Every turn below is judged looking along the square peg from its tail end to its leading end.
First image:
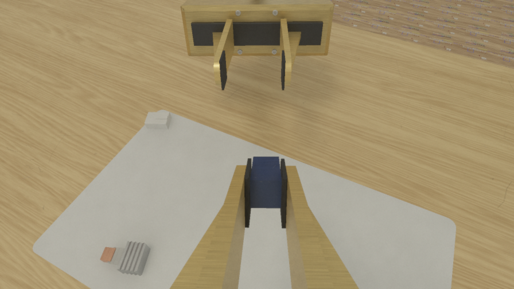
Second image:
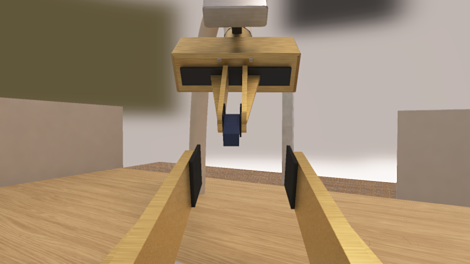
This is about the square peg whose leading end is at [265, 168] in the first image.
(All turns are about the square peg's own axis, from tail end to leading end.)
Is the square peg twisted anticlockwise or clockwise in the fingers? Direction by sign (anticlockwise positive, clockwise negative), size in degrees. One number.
0
